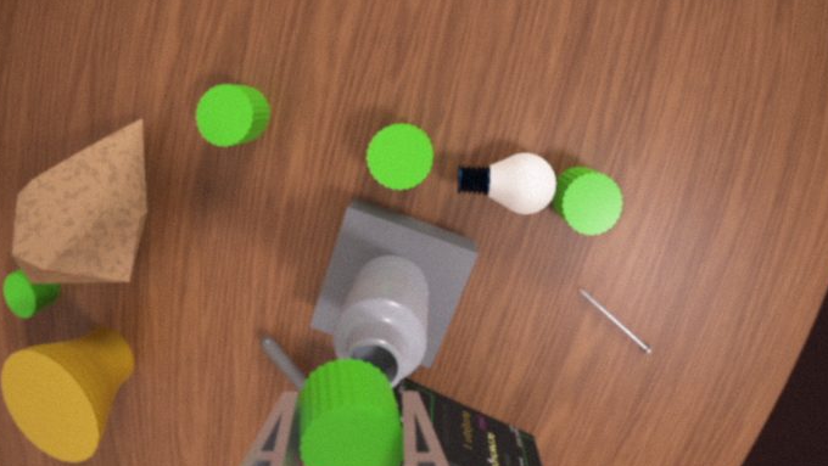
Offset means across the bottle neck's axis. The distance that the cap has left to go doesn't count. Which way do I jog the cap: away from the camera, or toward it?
toward
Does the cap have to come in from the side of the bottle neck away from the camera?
Yes
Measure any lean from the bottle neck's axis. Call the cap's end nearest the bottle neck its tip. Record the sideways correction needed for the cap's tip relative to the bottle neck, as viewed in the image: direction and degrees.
Right, 13°
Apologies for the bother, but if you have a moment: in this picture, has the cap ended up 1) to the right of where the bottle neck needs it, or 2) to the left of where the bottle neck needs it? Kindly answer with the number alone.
2
